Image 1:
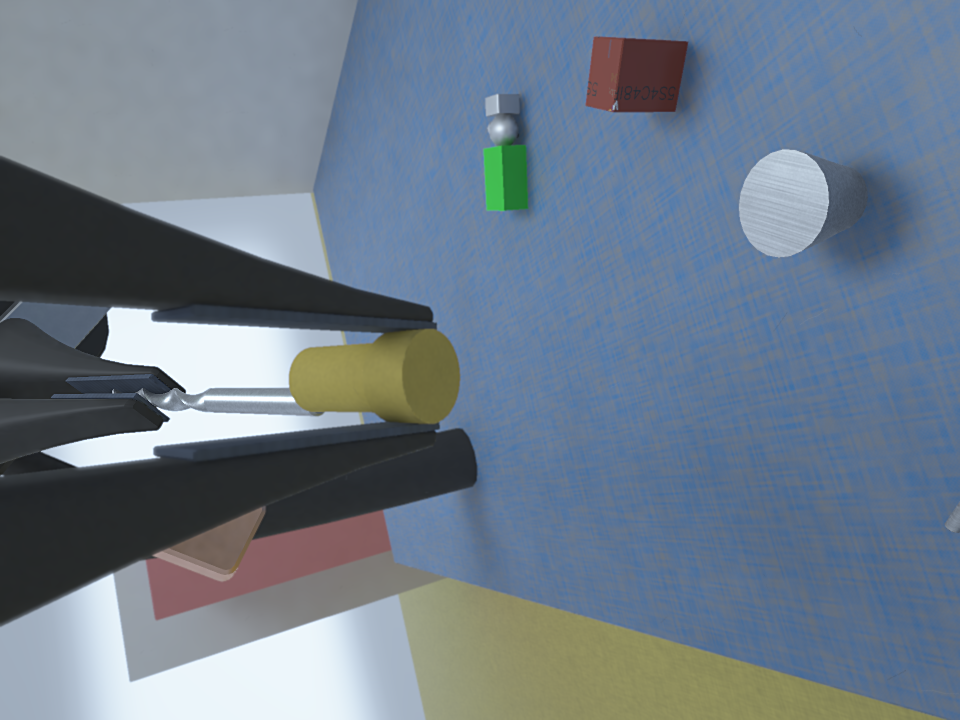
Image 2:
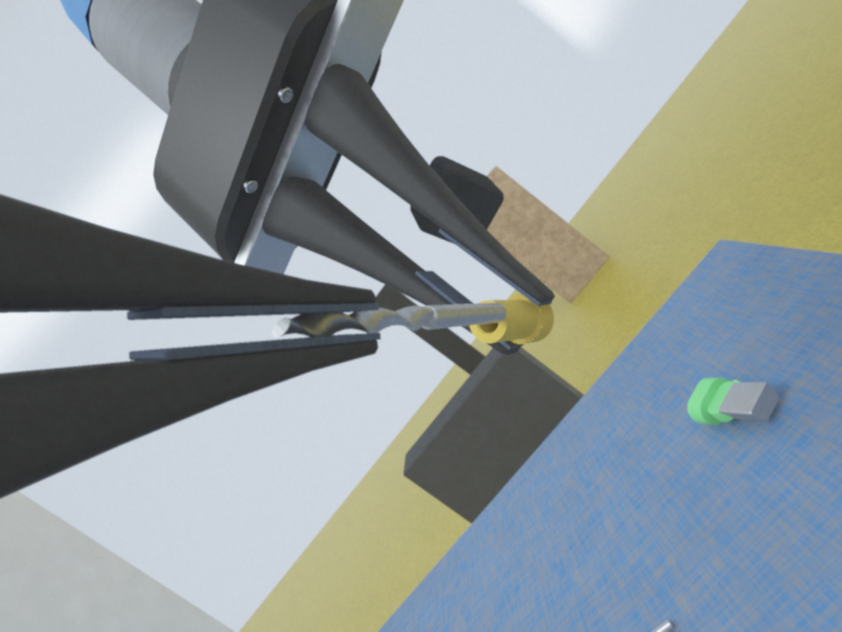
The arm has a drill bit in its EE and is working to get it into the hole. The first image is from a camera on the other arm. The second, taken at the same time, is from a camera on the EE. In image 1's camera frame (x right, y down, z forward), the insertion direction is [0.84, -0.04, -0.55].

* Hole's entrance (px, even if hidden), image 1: [314, 379]
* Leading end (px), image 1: [319, 402]
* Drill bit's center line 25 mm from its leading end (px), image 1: [232, 400]
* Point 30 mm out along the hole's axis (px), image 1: [211, 382]
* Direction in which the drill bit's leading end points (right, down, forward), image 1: [0.84, -0.03, -0.55]
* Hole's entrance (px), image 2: [487, 321]
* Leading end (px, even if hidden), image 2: [498, 312]
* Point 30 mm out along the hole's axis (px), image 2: [418, 326]
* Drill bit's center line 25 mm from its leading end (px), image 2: [442, 316]
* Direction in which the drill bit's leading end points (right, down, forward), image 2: [0.61, -0.04, 0.79]
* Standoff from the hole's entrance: 0.4 mm
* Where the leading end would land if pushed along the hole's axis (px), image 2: [499, 312]
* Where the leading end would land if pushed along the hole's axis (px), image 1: [321, 402]
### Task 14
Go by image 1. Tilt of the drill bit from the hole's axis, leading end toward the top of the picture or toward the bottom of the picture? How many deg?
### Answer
1 degree down
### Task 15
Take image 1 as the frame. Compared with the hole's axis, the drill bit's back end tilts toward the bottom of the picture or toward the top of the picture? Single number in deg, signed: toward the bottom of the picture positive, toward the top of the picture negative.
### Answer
-1
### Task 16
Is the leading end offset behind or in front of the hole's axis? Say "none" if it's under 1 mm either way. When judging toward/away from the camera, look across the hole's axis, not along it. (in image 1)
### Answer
Behind
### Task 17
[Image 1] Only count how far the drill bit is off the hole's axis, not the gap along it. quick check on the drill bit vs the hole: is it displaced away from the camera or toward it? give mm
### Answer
away from the camera, 1.5 mm
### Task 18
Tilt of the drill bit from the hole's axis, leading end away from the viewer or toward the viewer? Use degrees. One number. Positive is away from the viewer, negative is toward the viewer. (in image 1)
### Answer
0
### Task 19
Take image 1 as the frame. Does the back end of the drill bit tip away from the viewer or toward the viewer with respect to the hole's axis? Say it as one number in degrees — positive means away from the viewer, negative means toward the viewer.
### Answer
0
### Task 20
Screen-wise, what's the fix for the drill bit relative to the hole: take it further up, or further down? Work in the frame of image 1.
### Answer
Take it further up on the screen.
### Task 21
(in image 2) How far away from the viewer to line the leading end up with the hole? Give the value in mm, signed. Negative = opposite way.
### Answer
+3.7
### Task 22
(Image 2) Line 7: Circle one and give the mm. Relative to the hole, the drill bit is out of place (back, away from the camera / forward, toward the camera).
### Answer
Forward, toward the camera, 3.7 mm
